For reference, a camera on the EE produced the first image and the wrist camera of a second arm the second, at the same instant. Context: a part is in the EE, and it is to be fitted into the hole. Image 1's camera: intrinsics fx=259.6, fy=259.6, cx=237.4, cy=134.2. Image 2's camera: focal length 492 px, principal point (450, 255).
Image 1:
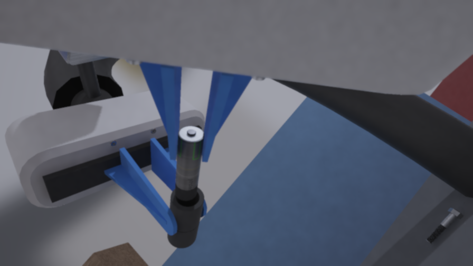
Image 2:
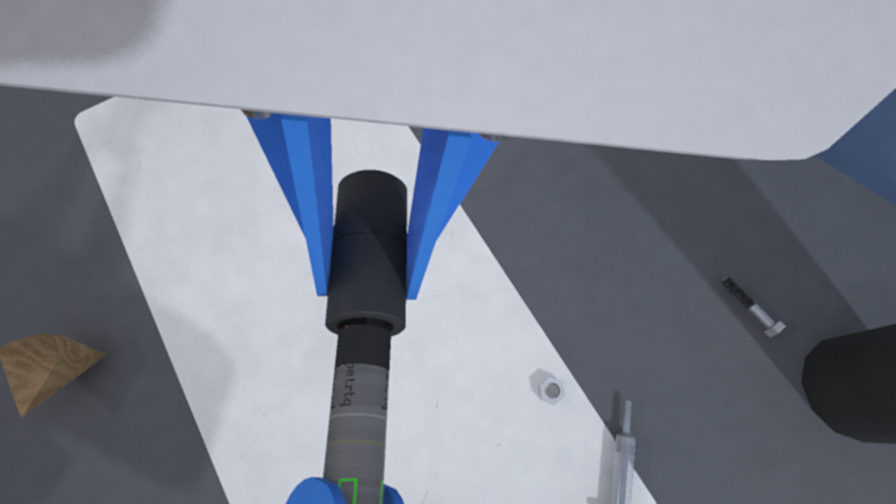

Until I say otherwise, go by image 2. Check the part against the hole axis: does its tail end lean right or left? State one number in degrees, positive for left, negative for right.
1
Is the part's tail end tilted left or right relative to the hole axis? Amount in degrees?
1° left
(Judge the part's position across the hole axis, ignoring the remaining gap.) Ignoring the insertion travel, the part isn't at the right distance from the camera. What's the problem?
It's too close to the camera.
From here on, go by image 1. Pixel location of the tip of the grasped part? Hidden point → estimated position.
(185, 192)
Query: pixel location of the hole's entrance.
(187, 196)
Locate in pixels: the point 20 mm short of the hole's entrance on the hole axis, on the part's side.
(190, 176)
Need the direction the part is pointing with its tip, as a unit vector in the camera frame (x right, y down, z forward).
[-0.18, 0.78, 0.60]
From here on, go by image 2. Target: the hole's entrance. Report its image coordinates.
(365, 327)
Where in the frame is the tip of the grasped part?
(365, 333)
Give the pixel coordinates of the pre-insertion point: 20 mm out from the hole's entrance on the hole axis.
(361, 400)
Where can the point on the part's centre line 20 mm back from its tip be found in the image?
(359, 408)
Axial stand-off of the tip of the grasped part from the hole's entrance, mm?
2.5 mm
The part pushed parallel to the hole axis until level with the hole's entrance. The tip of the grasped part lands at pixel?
(365, 324)
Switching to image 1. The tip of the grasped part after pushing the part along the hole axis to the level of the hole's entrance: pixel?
(185, 194)
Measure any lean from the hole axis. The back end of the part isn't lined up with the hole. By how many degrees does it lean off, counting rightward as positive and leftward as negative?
-2°
